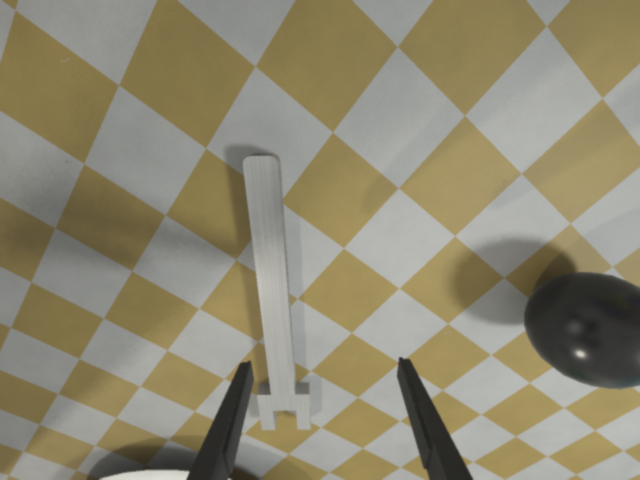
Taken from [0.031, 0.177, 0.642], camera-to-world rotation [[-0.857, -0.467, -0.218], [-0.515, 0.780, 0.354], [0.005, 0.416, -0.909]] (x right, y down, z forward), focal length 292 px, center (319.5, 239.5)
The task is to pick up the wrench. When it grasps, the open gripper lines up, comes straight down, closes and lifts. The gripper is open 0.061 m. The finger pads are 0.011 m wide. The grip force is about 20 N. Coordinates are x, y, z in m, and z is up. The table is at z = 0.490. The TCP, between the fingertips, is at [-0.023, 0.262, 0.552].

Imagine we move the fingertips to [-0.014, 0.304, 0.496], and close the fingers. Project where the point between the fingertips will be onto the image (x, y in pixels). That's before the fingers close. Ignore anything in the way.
[277, 331]

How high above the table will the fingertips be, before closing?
0.006 m

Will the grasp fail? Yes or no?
No

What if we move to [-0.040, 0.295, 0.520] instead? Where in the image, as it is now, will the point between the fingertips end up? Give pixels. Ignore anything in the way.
[319, 368]

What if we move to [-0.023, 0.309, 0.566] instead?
[269, 459]

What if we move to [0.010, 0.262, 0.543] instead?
[259, 321]

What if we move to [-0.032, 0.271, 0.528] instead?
[329, 347]
